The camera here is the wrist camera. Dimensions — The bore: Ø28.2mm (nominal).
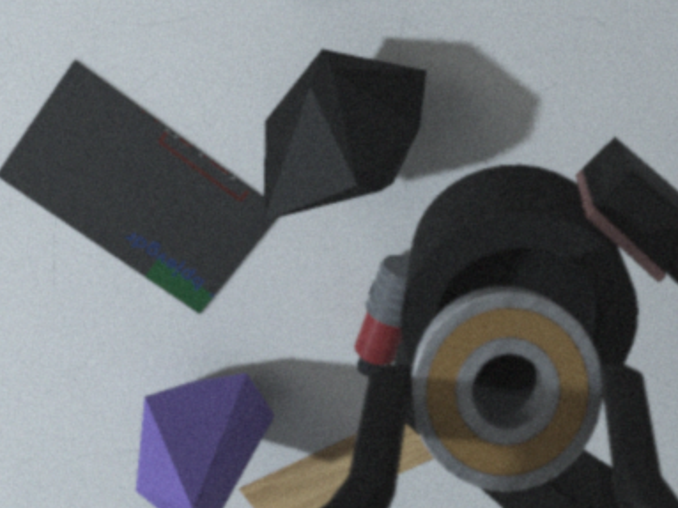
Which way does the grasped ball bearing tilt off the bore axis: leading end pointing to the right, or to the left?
left
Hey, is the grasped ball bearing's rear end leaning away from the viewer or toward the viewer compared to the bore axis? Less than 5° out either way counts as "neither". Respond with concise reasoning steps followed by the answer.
Leading end at (502, 377)
10 mm back along its center line: (509, 393)
If it were straight, that would be at (505, 421)
The difference has a component of 23.5 px toward the viewer
At about 5.84 px/mm, that's 23.5 / 5.84 = 4.0 mm
Its rear end leans asin(4.0 / 10) = 24° that way, so its leading end points away from the viewer
Answer: toward
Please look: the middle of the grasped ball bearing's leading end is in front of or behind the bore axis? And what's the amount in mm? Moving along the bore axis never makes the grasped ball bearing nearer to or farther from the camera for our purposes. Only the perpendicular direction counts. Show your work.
Leading end at (502, 377), bore at (520, 323)
Gap along the axis ≈ 13.4 mm
Pushed straight in, it lands at (499, 329)
Its miss has a component of 3.7 px away from the viewer
Scale that way ≈ 5.04 px/mm
Offset = 3.7 / 5.04 = 0.7 mm
Answer: behind, 0.7 mm
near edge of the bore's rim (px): (514, 250)
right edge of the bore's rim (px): (601, 314)
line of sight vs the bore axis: 33°
